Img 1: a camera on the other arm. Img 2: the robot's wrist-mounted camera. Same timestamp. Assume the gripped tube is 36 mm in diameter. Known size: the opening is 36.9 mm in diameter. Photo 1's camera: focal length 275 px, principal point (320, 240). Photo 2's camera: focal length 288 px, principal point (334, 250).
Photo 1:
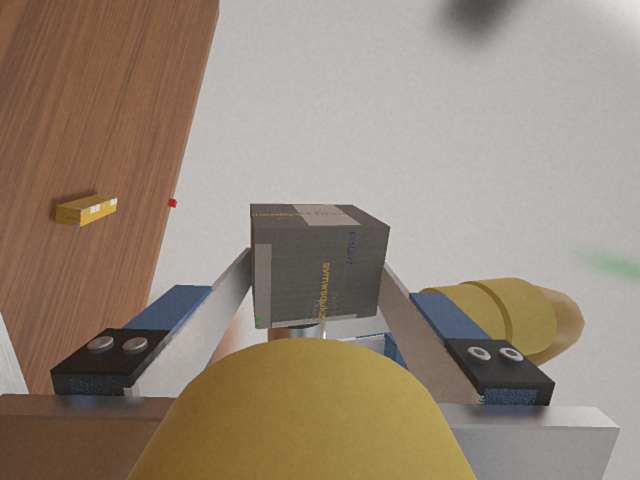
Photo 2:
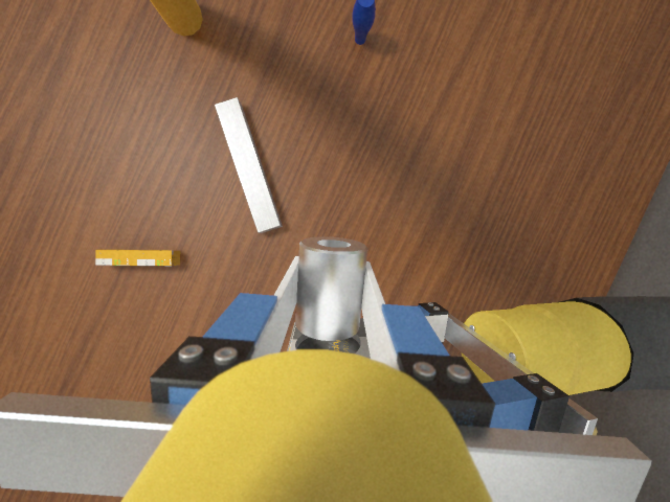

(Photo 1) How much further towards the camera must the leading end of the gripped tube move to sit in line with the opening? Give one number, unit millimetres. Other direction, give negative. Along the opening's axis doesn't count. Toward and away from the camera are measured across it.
-0.7

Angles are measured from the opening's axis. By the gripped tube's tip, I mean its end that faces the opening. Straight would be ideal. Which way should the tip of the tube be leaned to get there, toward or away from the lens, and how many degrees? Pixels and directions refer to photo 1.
Toward the lens, 6°

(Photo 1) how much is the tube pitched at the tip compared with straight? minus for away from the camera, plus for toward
-6°

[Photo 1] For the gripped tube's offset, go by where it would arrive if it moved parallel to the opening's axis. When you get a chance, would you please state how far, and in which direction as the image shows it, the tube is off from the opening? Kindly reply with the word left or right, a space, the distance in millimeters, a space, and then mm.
left 2.8 mm

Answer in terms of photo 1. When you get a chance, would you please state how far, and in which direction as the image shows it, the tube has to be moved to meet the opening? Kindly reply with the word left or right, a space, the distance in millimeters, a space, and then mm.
right 2.8 mm
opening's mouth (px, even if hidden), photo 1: (302, 298)
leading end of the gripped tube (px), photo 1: (296, 313)
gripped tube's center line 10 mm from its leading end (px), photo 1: (296, 328)
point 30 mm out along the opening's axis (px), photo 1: (300, 339)
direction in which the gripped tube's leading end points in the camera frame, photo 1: [0.04, -0.97, -0.22]
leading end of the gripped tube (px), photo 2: (327, 323)
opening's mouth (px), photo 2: (328, 342)
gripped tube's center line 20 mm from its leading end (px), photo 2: (330, 290)
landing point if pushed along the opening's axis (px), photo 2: (328, 339)
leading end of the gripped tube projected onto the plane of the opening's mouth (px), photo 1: (297, 298)
